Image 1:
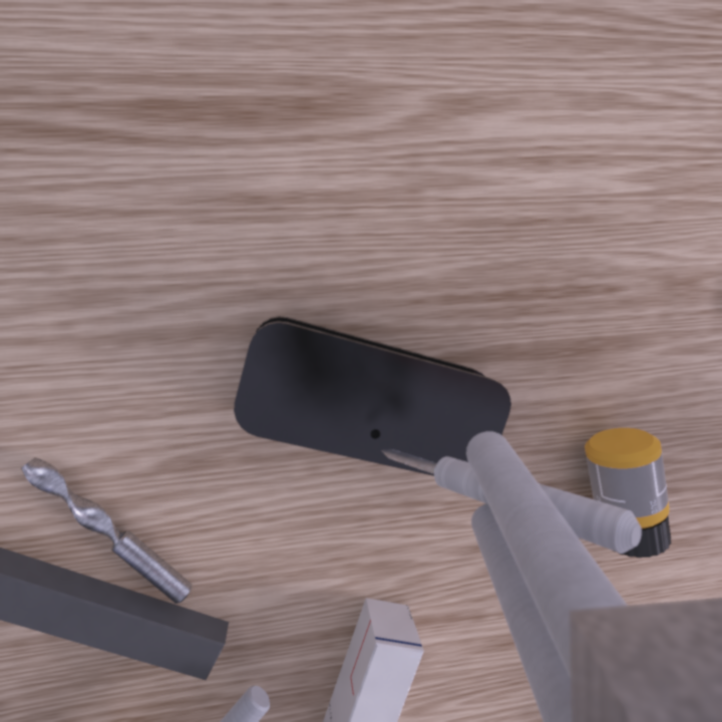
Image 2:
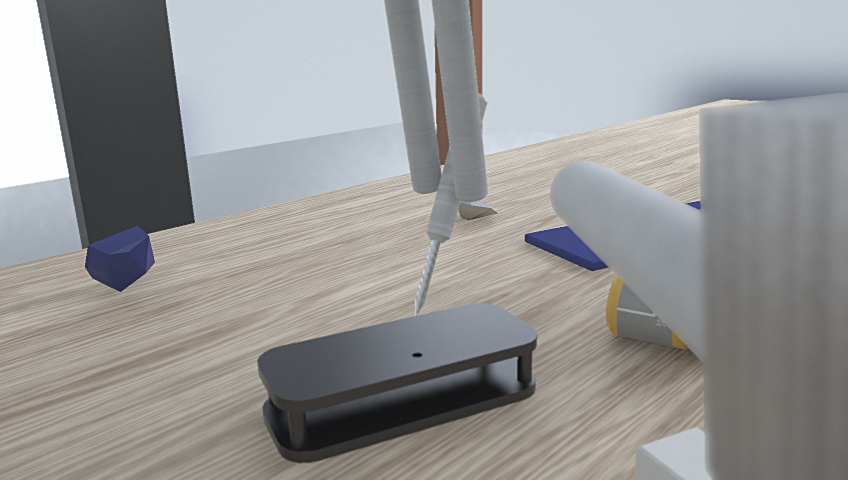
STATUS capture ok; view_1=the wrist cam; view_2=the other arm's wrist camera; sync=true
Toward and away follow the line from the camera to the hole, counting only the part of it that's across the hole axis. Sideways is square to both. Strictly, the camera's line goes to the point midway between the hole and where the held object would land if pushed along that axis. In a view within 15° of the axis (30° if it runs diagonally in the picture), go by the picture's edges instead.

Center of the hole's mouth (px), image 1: (375, 434)
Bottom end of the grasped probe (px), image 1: (382, 450)
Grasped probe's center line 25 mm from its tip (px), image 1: (443, 471)
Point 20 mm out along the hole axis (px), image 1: (387, 457)
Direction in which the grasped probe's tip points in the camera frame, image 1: [-0.61, -0.07, 0.79]
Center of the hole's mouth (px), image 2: (417, 355)
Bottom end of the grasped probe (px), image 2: (415, 315)
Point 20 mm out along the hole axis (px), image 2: (415, 296)
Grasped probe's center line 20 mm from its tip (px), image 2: (433, 253)
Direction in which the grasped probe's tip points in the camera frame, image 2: [-0.27, 0.96, -0.10]
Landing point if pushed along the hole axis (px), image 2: (417, 355)
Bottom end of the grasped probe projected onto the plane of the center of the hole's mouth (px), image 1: (374, 435)

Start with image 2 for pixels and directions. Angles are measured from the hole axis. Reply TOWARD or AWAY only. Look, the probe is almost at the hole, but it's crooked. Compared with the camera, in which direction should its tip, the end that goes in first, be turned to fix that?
AWAY

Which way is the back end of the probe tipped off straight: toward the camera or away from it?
The back end is tipped away from the camera.

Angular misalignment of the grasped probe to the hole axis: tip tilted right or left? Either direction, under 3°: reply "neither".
Left

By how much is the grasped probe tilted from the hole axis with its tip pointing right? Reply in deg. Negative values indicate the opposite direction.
-17

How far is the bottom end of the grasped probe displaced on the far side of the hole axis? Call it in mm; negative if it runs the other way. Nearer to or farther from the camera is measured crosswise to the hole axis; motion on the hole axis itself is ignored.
-0.5
